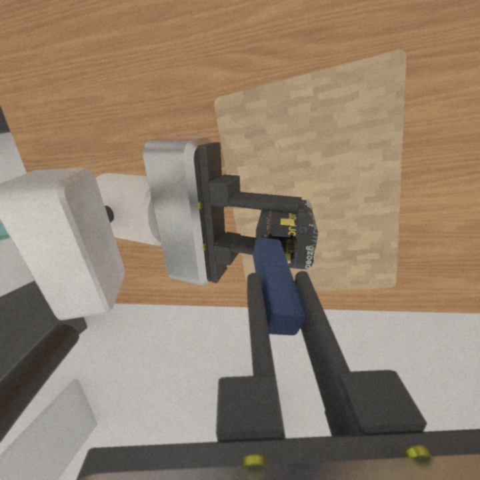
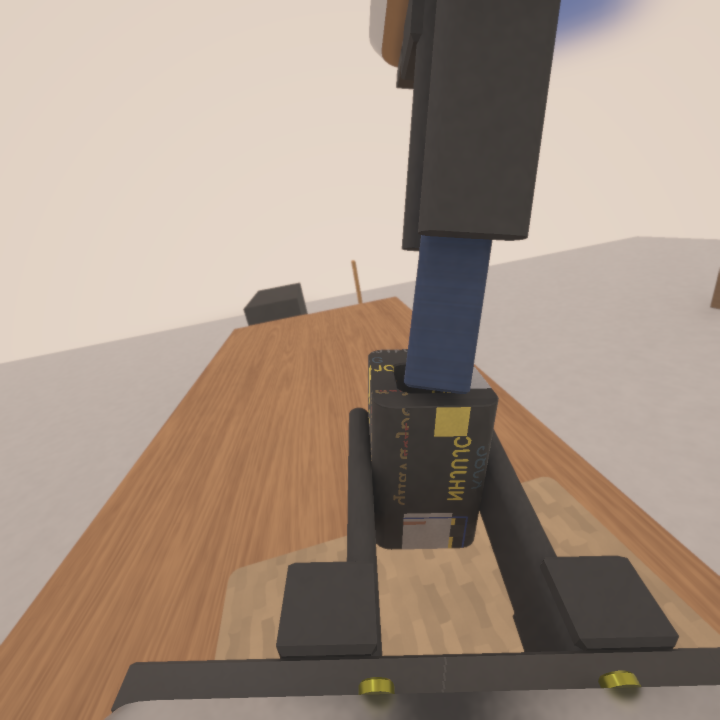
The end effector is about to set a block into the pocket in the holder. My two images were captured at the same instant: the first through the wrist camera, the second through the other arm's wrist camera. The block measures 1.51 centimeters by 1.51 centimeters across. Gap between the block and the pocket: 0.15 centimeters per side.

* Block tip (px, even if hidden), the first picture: (266, 248)
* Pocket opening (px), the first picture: (280, 247)
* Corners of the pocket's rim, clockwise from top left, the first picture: (266, 233), (297, 235), (294, 261), (265, 258)
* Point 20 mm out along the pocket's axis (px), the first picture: (279, 266)
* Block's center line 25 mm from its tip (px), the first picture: (273, 276)
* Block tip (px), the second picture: (435, 384)
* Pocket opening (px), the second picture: (428, 376)
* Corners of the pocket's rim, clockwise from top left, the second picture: (391, 363), (452, 362), (471, 391), (399, 392)
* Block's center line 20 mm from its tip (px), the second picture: (446, 302)
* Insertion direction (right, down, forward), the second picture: [0.01, 0.92, 0.39]
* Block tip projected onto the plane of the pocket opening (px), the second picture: (434, 391)
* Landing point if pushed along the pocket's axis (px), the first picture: (266, 246)
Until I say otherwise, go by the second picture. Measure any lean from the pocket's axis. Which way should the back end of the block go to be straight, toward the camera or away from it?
Toward the camera, by 14.9°.
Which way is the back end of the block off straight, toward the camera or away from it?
Away from the camera, by 14.9°.
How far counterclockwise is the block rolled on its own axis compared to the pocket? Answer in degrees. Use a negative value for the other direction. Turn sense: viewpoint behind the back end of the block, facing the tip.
-12.4
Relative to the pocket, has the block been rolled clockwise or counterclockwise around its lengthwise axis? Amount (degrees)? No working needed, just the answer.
Clockwise, 12.4°
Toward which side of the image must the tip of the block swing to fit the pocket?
Right
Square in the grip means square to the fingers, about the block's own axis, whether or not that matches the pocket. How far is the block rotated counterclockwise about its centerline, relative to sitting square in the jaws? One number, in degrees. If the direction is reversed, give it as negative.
-12.1
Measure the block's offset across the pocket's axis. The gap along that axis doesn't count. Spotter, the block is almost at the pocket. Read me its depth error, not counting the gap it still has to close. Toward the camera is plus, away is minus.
+8.7 mm
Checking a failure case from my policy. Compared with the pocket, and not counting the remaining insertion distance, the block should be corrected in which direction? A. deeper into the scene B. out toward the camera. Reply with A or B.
A
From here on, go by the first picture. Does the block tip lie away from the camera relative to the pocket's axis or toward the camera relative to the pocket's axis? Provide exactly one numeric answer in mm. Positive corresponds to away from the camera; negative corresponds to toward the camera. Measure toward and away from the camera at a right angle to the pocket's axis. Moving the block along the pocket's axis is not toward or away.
0.2
